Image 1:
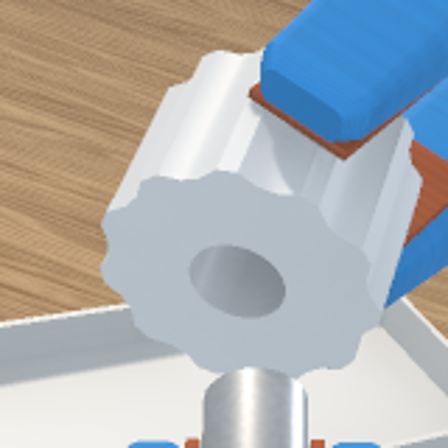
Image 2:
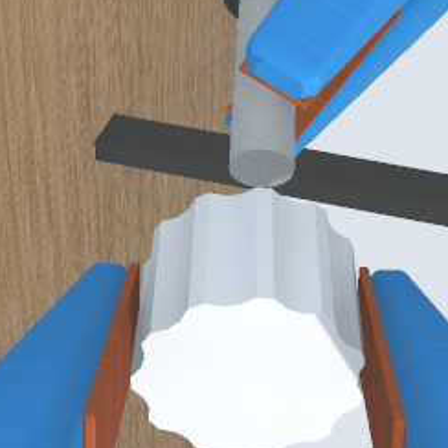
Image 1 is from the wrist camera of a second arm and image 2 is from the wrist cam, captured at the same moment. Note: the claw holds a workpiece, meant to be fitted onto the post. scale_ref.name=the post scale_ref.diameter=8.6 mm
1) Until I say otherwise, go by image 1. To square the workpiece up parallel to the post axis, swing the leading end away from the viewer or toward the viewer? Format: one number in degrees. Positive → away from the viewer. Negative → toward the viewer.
1
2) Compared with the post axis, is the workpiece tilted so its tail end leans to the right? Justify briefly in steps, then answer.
Leading end at x=237, y=282
10 mm back along its center line: x=267, y=207
If it were straight, that would be at x=238, y=203
The difference has a component of 28.5 px to the right
At about 10.81 px/mm, that's 28.5 / 10.81 = 2.6 mm
Its tail end leans asin(2.6 / 10) = 15° that way, so its leading end points to the left
Final answer: Yes
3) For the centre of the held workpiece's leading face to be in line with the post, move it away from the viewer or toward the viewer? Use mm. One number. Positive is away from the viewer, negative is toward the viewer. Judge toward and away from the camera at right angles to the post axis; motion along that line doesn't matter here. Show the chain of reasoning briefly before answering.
Image 1: leading end at x=237, y=282, post at x=255, y=401
Image 2: leading end at x=249, y=268, post at x=261, y=168
Let g be the gap along the axis, d the offset away from image 1's camera, and s the offset to the right in image 1
s ≈ -1.7 mm
In image 1 it looks 10.5 mm out along the axis: 0.78 g - 0.63 d - 0.01 s = 10.5
In image 2 it looks -1.0 mm across the axis (right is positive): -0.98 d + 0.17 s = -1.0
Solving: g = 14.0 mm, d = 0.7 mm
Final answer: -0.7
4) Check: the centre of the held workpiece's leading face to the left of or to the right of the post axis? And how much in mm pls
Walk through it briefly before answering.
Leading end at x=237, y=282, post at x=255, y=401
Gap along the axis ≈ 14.1 mm
Pushed straight on, it lands at x=234, y=406
Its miss has a component of 21.2 px to the left
Scale that way ≈ 12.18 px/mm
Offset = 21.2 / 12.18 = 1.7 mm
Final answer: Left, 1.7 mm
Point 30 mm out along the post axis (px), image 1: x=258, y=154
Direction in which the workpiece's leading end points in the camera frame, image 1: [-0.25, 0.65, -0.72]
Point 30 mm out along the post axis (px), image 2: x=253, y=383
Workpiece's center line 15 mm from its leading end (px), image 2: x=249, y=361
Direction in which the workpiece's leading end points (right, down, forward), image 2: [-0.02, -0.56, 0.83]
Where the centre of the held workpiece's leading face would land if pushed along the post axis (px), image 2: x=253, y=175
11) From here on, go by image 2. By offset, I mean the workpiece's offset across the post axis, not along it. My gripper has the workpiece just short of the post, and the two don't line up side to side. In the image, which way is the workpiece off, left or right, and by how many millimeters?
Left, 1.0 mm
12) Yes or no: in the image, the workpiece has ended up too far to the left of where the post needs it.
Yes
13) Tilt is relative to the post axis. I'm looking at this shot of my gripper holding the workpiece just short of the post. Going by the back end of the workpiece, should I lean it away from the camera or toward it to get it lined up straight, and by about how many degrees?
Away from the camera, 15°
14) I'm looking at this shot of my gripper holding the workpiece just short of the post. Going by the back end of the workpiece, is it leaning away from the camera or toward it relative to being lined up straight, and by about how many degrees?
Toward the camera, 15°
